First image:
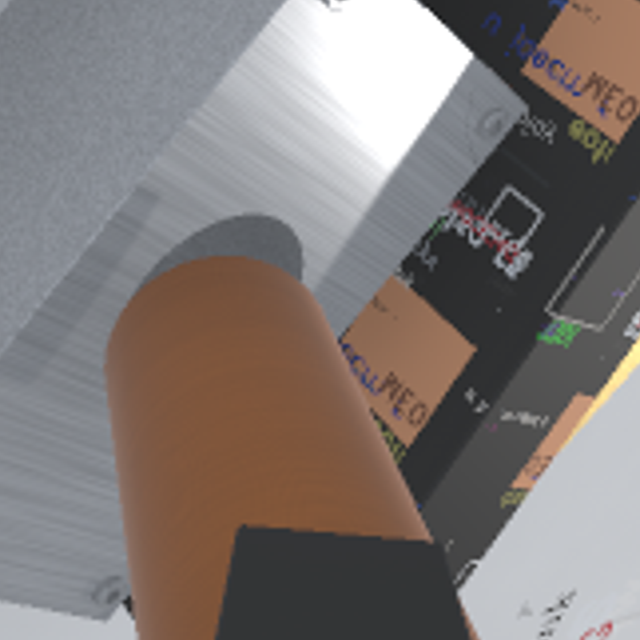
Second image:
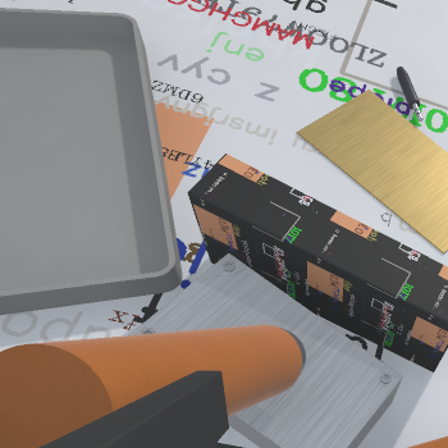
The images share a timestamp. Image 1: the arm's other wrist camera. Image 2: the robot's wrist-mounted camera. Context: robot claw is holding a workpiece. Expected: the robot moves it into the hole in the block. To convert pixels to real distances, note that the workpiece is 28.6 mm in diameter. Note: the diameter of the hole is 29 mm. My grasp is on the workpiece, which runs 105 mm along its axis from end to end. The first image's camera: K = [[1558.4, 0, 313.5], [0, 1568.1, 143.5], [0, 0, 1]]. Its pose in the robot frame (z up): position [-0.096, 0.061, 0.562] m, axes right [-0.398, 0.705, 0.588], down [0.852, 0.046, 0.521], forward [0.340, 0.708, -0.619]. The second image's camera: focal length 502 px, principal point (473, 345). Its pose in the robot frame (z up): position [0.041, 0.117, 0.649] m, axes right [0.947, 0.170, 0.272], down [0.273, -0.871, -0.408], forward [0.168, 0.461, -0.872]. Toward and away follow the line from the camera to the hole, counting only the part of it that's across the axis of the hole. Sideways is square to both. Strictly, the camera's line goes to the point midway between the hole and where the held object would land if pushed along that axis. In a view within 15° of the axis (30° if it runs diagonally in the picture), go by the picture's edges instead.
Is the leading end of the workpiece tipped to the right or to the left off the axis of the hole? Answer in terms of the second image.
Right
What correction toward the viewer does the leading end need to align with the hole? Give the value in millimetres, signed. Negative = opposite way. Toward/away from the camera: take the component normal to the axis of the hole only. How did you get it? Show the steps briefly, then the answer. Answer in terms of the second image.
The second image: leading end at (266, 360), hole at (269, 357)
The first image: leading end at (220, 364), hole at (212, 308)
Let g be the gap along the axis, d the offset away from the second image's camera, and s the offset to the right in the second image
s ≈ -1.4 mm
In the second image it looks -0.9 mm out along the axis: 0.39 g + 0.92 d + 0.01 s = -0.9
In the first image it looks 5.7 mm out along the axis: 0.8 g + 0.26 d + 0.54 s = 5.7
Solving: g = 9.7 mm, d = -5.1 mm
Final answer: -5.1
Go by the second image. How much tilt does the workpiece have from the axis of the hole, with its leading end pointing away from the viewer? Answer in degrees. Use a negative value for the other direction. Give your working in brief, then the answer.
Leading end at (266, 360)
50 mm back along its center line: (197, 378)
If it were straight, that would be at (252, 299)
The difference has a component of 56.4 px toward the viewer
At about 2.96 px/mm, that's 56.4 / 2.96 = 19.1 mm
Its rear end leans asin(19.1 / 50) = 22° that way, so its leading end points away from the viewer
Final answer: +22
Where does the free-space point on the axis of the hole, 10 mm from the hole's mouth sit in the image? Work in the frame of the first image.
(256, 355)
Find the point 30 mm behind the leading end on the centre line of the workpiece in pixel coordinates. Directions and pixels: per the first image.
(255, 484)
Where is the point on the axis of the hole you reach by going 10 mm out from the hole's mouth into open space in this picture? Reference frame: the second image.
(267, 348)
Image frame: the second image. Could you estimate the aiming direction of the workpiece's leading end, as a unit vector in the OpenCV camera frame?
[0.00, -0.08, 1.00]
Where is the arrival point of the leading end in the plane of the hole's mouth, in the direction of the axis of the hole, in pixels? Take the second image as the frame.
(268, 369)
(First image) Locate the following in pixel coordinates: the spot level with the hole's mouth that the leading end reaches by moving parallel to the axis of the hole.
(178, 317)
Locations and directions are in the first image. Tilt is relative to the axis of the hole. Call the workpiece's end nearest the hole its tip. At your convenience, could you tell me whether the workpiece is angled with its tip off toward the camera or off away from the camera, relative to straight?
Away
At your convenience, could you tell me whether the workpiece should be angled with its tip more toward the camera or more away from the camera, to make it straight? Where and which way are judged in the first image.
Toward
